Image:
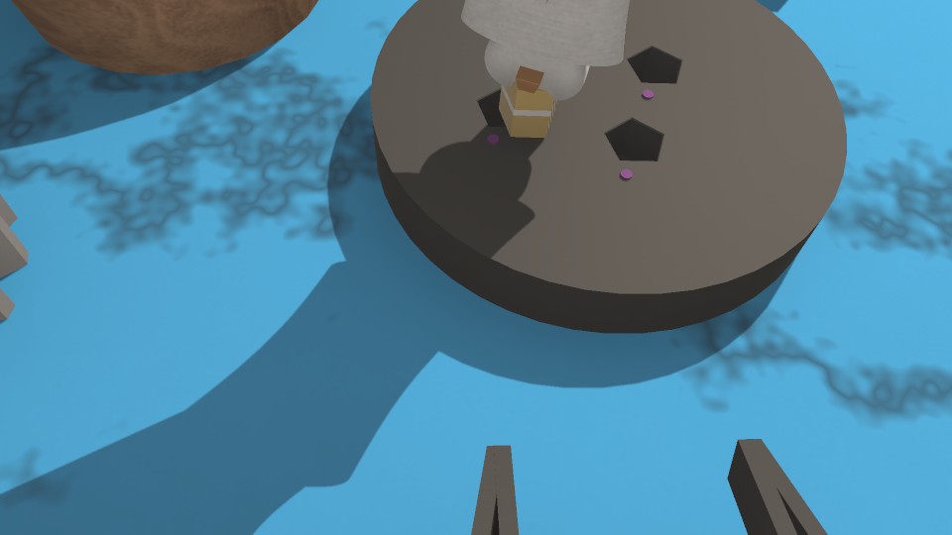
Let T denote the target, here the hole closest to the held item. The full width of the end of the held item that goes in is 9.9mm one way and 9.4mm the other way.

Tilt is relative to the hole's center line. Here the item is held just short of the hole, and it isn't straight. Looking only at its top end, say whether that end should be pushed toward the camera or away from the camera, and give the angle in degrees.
Away from the camera, 6°
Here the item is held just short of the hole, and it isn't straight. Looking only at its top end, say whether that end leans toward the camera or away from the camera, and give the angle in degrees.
Toward the camera, 6°
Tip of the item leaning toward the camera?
No
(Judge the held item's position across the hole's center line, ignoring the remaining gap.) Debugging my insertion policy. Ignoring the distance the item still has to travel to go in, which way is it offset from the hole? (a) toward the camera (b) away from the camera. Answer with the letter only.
a
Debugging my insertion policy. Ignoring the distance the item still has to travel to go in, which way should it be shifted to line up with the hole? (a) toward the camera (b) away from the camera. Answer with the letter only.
b
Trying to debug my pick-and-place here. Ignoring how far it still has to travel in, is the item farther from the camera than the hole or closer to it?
Closer
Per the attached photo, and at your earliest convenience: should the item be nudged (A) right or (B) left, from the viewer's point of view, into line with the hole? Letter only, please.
B
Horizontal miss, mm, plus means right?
3.8 mm
